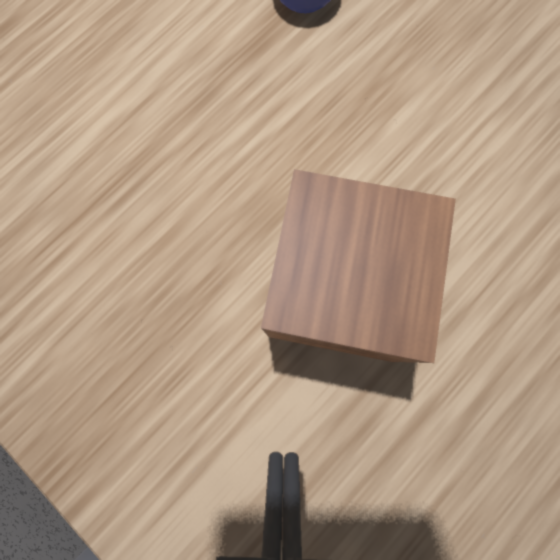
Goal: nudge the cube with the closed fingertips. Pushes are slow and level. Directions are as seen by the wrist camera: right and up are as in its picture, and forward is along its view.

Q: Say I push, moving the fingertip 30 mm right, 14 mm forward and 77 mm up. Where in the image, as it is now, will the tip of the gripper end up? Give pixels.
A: [361, 257]

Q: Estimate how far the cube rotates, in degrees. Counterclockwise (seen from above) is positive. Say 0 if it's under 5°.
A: 0
